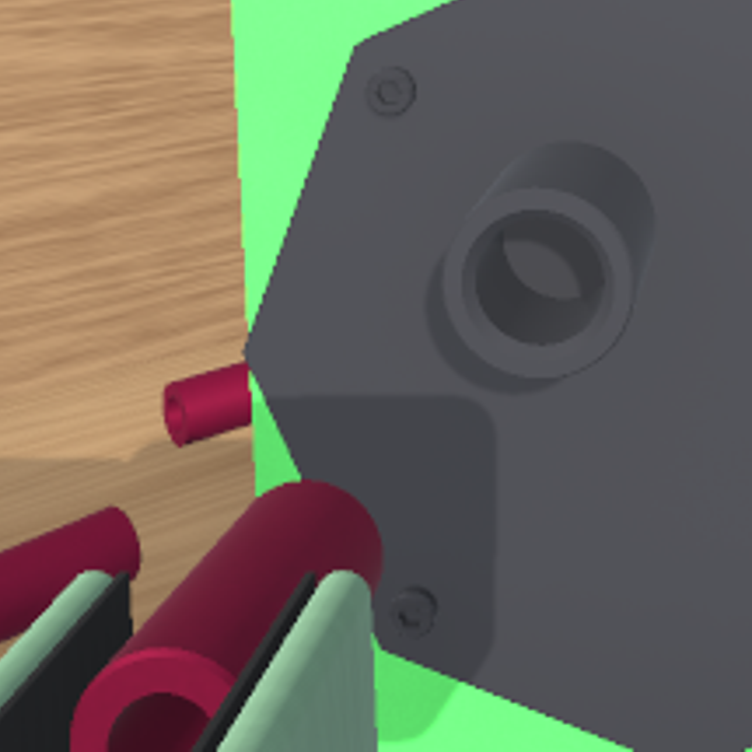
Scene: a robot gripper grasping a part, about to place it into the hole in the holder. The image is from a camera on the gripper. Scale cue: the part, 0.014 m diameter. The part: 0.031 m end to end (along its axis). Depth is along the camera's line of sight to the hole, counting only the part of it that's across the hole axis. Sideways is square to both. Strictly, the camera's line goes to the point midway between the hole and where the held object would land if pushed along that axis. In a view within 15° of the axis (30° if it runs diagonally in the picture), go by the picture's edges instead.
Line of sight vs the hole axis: 21 deg

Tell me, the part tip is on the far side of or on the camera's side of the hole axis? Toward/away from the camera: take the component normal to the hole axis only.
Far side

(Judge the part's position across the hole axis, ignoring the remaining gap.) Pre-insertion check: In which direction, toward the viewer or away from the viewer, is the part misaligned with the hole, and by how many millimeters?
Away from the viewer, 17.4 mm
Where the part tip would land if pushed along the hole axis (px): (420, 383)
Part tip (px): (307, 557)
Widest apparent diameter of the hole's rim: 131 px
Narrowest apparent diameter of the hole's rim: 127 px
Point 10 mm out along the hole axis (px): (520, 315)
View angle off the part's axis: 29 deg
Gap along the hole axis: 39.8 mm
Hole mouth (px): (537, 285)

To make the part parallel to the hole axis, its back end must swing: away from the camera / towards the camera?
Away
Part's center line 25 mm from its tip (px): (196, 705)
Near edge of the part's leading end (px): (346, 491)
